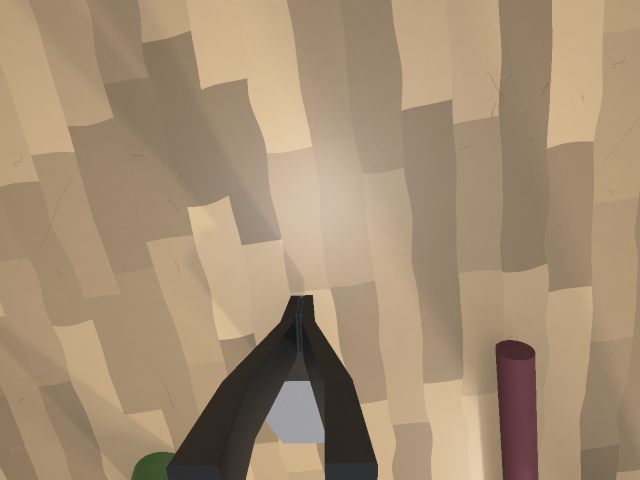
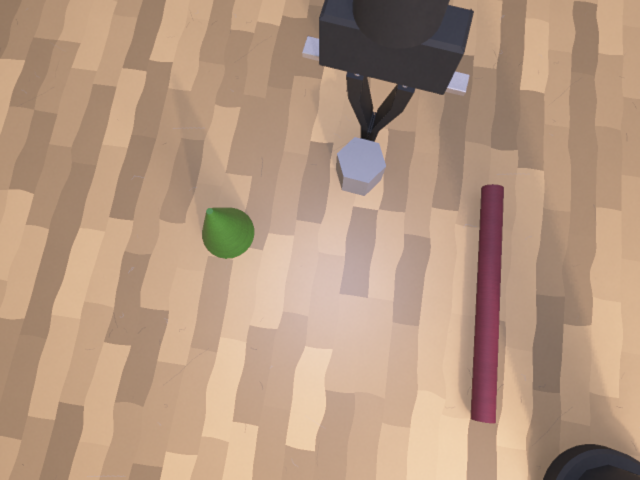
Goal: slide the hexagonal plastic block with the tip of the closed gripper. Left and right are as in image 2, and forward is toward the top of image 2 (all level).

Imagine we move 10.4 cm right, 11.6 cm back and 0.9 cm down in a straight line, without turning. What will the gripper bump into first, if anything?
The hexagonal plastic block
